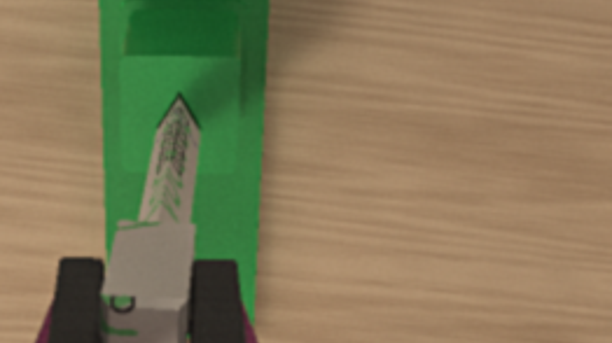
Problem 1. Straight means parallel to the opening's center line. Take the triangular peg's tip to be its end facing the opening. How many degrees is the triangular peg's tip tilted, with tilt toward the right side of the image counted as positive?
2°
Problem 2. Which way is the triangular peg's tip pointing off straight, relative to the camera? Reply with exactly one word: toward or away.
away
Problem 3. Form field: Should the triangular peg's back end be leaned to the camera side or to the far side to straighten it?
The back end should be leaned 2° to the far side.
